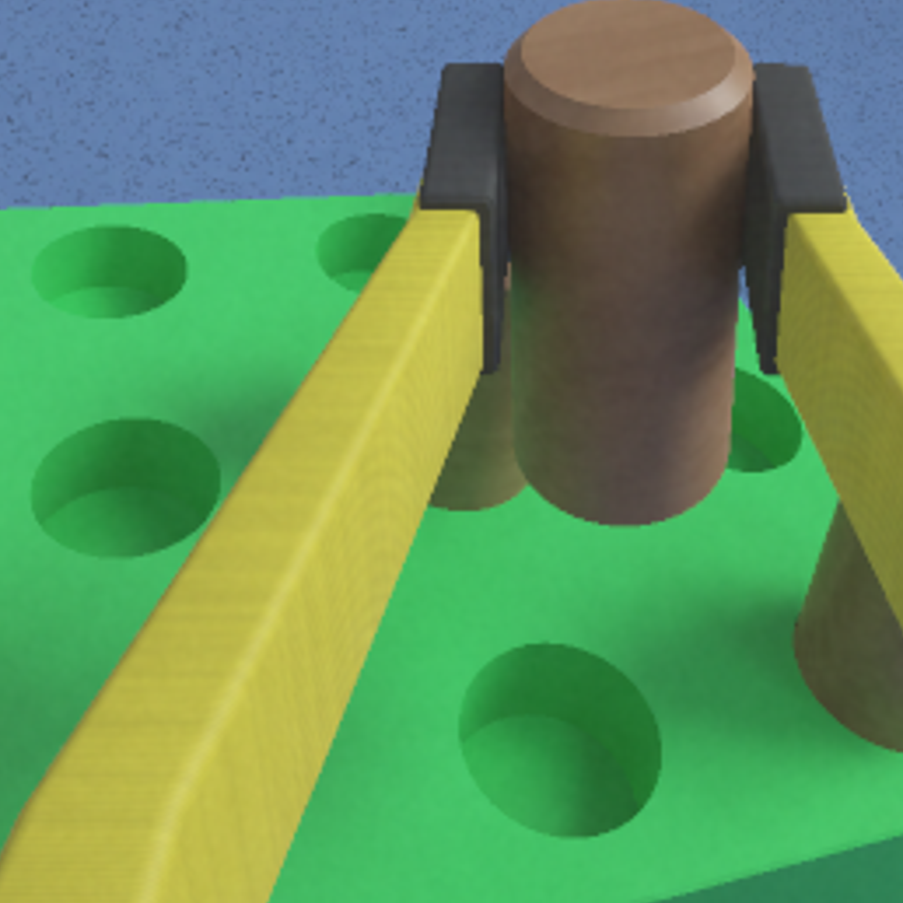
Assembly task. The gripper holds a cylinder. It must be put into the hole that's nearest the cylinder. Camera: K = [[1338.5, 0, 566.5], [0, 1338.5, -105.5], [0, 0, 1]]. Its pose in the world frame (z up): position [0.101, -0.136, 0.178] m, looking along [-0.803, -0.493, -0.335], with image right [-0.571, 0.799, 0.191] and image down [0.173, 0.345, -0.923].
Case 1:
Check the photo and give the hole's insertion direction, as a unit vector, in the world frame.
[0.00, 0.00, -1.00]
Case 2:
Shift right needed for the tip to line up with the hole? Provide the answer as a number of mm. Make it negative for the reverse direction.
2
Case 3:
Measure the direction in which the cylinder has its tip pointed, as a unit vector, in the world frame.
[-0.18, 0.11, -0.98]
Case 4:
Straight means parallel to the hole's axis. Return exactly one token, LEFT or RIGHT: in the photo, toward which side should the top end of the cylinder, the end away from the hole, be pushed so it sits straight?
RIGHT
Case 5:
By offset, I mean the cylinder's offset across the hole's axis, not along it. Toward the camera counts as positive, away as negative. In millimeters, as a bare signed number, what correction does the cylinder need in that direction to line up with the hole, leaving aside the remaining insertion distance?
6
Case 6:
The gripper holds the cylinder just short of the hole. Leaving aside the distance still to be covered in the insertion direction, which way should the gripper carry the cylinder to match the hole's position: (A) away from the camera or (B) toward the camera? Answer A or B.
B
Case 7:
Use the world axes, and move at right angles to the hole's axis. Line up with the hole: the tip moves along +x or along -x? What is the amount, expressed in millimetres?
+x, 5 mm
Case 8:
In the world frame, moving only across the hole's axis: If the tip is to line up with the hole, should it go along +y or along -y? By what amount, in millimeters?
+y, 4 mm
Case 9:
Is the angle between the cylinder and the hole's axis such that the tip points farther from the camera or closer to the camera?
farther
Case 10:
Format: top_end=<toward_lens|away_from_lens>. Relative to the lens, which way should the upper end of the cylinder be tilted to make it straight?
top_end=away_from_lens
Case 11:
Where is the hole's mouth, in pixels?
(560,733)
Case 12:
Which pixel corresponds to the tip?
(620,447)
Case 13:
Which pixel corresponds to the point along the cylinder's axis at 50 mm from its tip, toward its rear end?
(627,114)
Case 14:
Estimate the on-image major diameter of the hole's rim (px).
213 px
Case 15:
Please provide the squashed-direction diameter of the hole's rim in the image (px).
183 px
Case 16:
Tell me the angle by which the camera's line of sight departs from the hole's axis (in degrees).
39°
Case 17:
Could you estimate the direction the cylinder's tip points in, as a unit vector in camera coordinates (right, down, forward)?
[0.00, 0.91, 0.41]
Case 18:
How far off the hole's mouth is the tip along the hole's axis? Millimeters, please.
43 mm
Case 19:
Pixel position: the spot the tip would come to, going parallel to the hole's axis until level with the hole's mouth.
(557,690)
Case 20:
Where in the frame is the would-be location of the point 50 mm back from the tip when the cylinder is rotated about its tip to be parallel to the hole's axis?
(710,103)
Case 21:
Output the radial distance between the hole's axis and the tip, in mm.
6 mm
